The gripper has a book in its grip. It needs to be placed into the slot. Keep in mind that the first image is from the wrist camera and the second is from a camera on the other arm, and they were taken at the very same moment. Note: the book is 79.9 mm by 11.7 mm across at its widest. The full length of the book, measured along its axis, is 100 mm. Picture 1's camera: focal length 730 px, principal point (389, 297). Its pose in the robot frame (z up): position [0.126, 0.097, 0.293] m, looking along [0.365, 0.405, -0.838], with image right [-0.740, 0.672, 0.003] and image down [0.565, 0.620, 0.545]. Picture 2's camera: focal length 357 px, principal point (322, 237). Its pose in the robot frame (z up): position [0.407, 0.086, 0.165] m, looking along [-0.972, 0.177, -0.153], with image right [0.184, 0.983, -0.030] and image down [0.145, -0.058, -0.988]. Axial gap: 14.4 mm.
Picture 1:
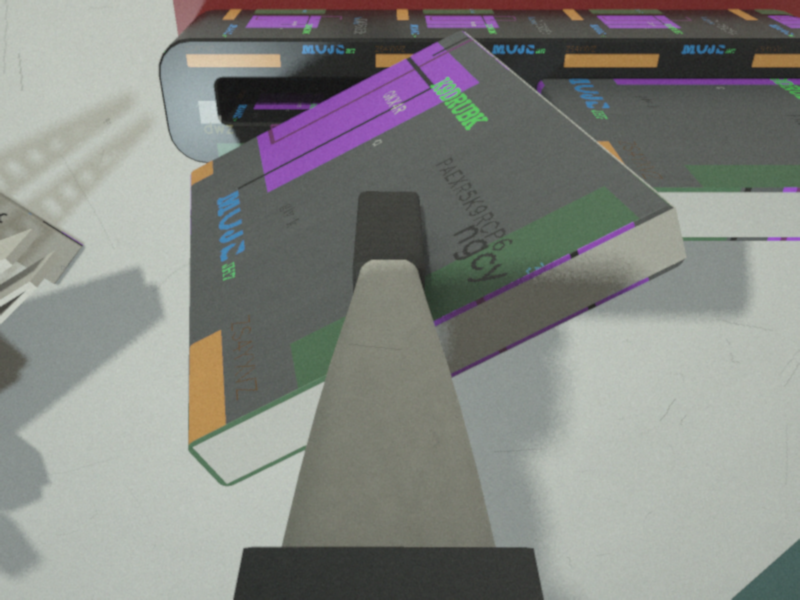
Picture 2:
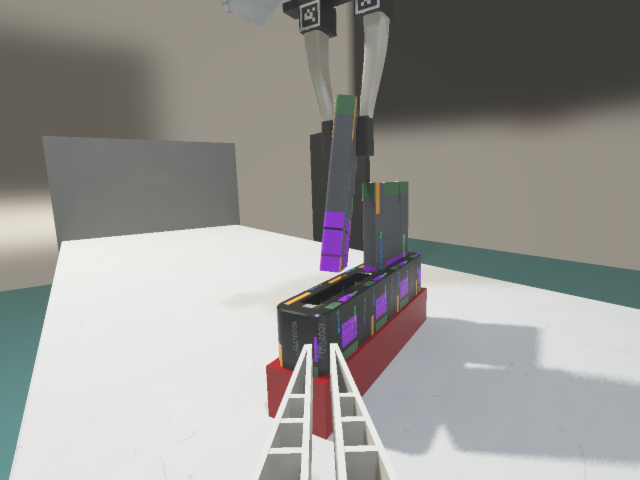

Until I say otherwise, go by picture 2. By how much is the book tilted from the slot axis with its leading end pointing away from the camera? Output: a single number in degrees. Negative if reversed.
-10

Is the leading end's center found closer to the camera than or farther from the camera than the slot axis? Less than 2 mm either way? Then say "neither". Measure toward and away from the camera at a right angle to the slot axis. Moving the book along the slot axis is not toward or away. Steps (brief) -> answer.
Picture 2: leading end at (335, 268), slot at (340, 286)
Picture 1: leading end at (334, 121), slot at (363, 101)
Let g be the gap along the axis, d the offset away from picture 2's camera, and s the offset to the right in picture 2
s ≈ -3.2 mm
In picture 2 it looks 12.0 mm out along the axis: 0.96 g + 0.28 d = 12.0
In picture 1 it looks -7.2 mm across the axis (right is positive): 0.82 d + 0.58 s = -7.2
Solving: g = 14.4 mm, d = -6.5 mm
Answer: Closer

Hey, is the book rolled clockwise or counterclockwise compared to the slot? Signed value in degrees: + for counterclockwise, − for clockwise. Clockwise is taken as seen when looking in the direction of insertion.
24

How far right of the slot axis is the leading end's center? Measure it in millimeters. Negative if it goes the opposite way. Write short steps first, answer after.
Leading end at (335, 268), slot at (340, 286)
Gap along the axis ≈ 14.4 mm
Pushed straight in, it lands at (335, 288)
Its miss has a component of 4.7 px left
Scale that way ≈ 1.46 px/mm
Offset = 4.7 / 1.46 = 3.2 mm
Answer: -3.2

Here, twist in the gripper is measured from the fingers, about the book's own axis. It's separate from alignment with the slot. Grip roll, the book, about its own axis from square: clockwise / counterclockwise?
Counterclockwise

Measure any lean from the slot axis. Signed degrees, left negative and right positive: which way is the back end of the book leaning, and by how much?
+7°

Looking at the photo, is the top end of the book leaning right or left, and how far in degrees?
Right, 7°
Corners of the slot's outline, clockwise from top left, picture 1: (215, 79), (510, 79), (506, 123), (220, 123)
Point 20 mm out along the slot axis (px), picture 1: (361, 126)
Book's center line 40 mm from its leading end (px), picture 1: (362, 185)
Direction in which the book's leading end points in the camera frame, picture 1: [-0.22, -0.55, 0.81]
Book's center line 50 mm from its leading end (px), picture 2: (342, 193)
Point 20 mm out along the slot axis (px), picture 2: (339, 257)
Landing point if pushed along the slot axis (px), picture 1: (337, 103)
